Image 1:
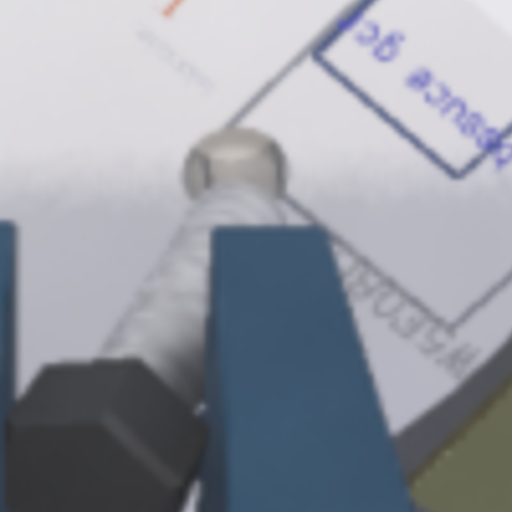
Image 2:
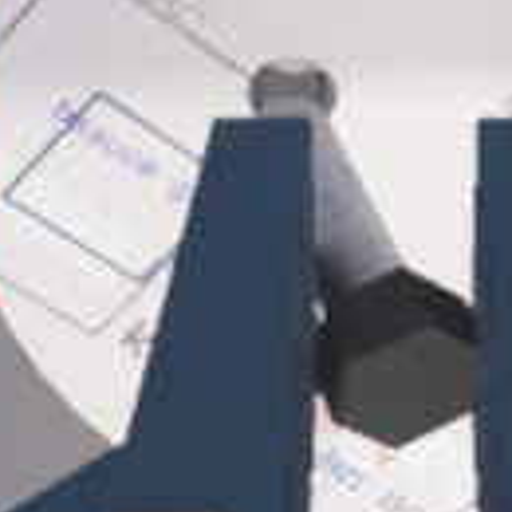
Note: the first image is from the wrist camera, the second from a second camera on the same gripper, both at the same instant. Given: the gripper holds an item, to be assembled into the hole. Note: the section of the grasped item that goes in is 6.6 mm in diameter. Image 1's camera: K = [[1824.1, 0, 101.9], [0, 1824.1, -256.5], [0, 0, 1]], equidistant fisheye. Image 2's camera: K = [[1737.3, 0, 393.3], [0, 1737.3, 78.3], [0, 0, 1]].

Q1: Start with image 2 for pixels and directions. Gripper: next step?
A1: Swing the item's back end 18° left and 2° farther from the camera, pivoting on its tip. Move the item 1 mm farther from the camera. Then slide it straight in.
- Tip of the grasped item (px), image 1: (239, 226)
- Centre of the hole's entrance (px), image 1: (235, 174)
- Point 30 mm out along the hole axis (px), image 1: (259, 435)
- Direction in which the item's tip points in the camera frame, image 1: [0.34, -0.24, 0.91]
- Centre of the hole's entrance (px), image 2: (292, 95)
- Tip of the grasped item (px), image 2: (287, 134)
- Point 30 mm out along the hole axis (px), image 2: (269, 351)
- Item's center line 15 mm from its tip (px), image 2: (345, 250)
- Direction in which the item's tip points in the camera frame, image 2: [-0.32, -0.51, 0.80]
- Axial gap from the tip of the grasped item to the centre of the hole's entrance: 6 mm
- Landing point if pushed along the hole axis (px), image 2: (291, 89)
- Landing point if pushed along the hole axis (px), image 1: (235, 181)
